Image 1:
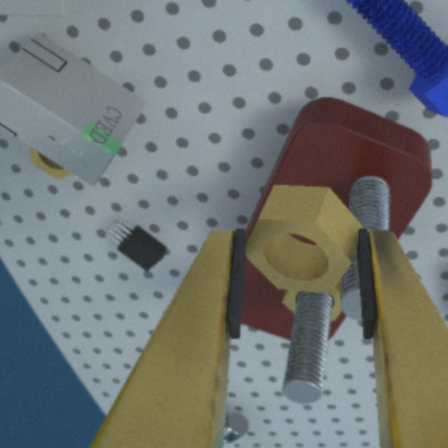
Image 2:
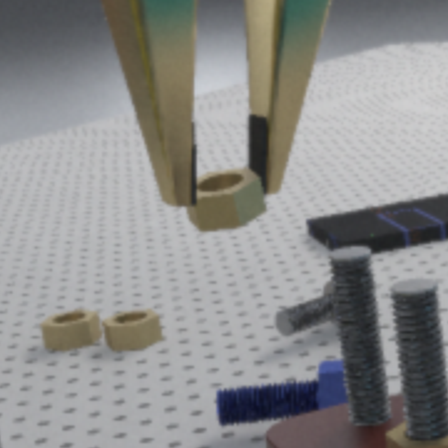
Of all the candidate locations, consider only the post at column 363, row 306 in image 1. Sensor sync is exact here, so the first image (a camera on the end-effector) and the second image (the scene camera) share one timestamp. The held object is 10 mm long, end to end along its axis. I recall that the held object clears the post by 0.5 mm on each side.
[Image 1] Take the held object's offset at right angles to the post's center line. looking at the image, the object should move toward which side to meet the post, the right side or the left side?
the right side

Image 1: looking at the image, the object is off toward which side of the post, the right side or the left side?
the left side

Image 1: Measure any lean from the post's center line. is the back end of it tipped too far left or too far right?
left

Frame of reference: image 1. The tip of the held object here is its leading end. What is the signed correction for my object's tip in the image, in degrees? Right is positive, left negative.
-9°

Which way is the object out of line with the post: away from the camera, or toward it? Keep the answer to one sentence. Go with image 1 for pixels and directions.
It is out of line toward the camera.

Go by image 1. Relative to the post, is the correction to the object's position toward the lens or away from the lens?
Away from the lens
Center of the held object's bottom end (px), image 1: [309, 221]
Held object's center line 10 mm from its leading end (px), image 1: [295, 257]
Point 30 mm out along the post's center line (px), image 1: [355, 406]
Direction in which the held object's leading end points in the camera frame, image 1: [0.27, -0.69, 0.67]
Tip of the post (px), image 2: [349, 252]
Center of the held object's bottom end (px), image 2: [228, 216]
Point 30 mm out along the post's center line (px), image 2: [335, 140]
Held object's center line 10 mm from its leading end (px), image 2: [220, 183]
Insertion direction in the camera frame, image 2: [0.10, 0.96, 0.25]
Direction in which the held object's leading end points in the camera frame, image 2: [0.15, 0.90, 0.40]
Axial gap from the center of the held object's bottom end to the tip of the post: 10 mm
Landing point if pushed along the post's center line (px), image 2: [233, 251]
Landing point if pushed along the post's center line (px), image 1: [314, 192]

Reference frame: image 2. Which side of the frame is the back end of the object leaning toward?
Left
